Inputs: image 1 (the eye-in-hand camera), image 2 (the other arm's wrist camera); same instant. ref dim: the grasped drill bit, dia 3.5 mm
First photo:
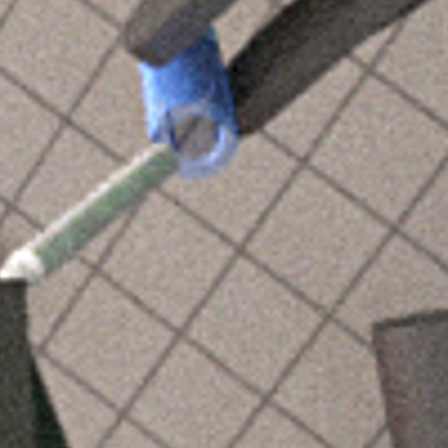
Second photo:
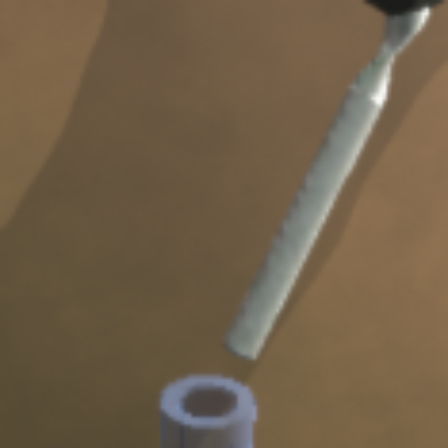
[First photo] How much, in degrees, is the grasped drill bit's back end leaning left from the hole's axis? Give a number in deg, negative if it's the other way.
31

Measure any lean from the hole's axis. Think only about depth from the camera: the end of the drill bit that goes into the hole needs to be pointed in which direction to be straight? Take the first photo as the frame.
Toward the camera

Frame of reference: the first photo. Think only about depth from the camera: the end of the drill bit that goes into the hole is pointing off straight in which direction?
Away from the camera
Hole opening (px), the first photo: (195, 140)
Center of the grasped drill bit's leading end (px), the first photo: (165, 157)
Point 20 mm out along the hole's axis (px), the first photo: (213, 239)
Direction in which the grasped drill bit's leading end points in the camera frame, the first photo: [0.51, -0.46, 0.72]
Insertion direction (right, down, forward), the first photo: [-0.03, -0.56, 0.83]
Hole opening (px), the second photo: (207, 400)
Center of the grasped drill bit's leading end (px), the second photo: (237, 352)
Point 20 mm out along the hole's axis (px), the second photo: (208, 207)
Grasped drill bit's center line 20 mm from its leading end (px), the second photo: (334, 158)
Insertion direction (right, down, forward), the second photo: [-0.05, 0.80, 0.60]
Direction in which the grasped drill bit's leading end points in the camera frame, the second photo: [-0.46, 0.86, 0.23]
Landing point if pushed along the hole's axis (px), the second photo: (236, 390)
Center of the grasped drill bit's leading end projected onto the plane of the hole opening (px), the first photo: (162, 138)

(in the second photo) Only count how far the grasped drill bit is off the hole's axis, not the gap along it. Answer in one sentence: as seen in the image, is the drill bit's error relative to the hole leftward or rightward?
Its error is rightward.

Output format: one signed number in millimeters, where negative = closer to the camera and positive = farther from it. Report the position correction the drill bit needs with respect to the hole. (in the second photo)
-1.9

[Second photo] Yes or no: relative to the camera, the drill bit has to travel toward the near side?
Yes
